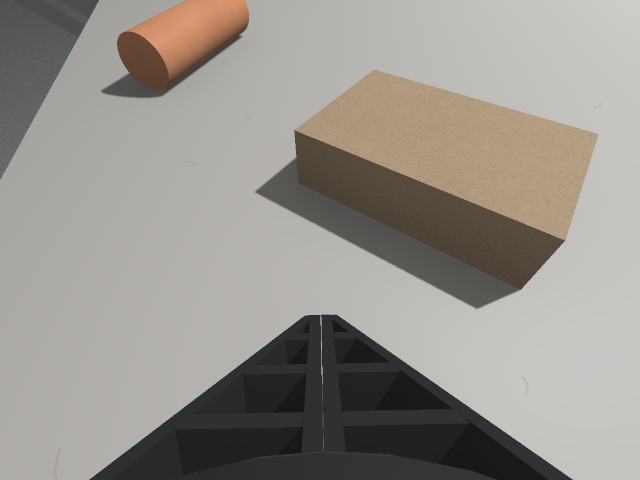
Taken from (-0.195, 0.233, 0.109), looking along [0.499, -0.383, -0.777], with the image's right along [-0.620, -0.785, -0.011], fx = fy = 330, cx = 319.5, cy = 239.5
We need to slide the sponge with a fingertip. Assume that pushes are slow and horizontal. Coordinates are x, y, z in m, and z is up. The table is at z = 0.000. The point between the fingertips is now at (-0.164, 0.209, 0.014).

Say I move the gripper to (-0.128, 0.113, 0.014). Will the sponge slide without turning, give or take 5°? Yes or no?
Yes

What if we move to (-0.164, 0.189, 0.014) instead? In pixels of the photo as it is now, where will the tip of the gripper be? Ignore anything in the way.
(371, 300)
